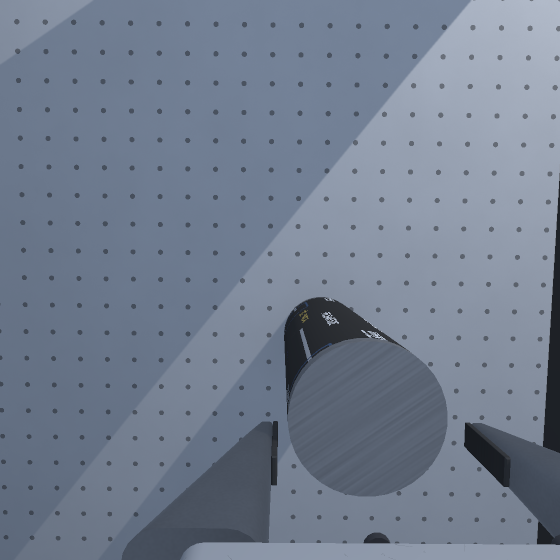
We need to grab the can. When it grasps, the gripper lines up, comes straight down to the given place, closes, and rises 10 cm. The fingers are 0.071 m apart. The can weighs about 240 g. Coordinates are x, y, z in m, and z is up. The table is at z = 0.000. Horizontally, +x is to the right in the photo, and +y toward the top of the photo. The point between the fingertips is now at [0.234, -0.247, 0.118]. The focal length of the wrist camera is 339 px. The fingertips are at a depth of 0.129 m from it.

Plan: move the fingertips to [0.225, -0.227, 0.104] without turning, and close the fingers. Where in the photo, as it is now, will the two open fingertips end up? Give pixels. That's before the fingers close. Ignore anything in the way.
[257, 369] and [426, 370]

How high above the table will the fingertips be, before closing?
0.104 m

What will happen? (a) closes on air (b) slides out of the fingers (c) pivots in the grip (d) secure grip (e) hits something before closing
d
